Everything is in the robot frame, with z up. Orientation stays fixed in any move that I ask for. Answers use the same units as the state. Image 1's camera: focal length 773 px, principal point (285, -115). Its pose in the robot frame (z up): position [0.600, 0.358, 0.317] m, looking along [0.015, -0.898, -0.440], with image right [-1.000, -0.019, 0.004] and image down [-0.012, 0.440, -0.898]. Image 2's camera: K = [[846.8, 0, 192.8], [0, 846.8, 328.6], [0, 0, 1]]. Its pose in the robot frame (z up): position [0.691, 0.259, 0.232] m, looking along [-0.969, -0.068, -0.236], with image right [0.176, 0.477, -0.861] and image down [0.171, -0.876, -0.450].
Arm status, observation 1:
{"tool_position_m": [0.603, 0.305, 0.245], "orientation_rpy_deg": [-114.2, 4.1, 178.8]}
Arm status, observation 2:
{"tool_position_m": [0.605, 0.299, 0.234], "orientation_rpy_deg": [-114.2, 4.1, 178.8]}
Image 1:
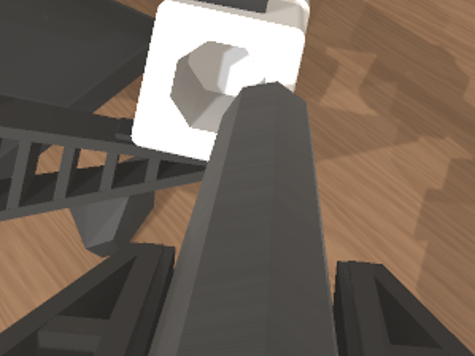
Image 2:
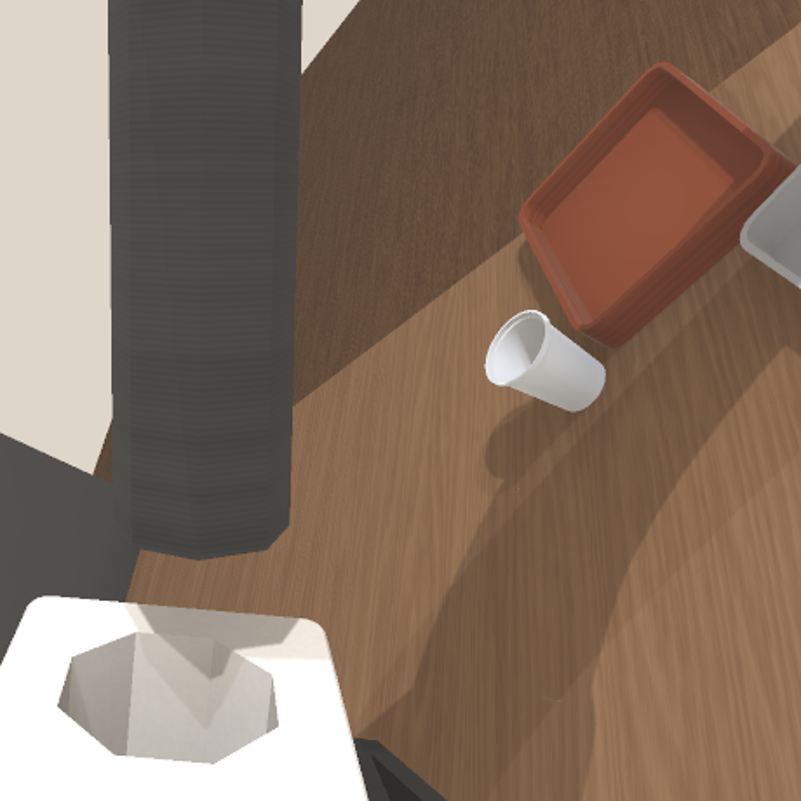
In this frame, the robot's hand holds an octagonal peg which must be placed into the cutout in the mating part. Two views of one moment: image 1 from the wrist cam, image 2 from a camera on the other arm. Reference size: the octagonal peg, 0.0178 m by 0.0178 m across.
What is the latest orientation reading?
[-114.2, 4.1, 178.8]
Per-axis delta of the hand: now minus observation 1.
[0.002, -0.006, -0.011]
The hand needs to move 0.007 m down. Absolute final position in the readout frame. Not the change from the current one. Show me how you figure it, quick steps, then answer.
Now at [0.605, 0.299, 0.234]
Move by [0.000, 0.000, -0.007]
x: 0.605 + 0.000 = 0.605
y: 0.299 + 0.000 = 0.299
z: 0.234 - 0.007 = 0.227
Answer: [0.605, 0.299, 0.227]
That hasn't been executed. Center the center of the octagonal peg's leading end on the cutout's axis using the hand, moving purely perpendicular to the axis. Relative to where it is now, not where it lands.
[0.012, -0.002, 0.004]
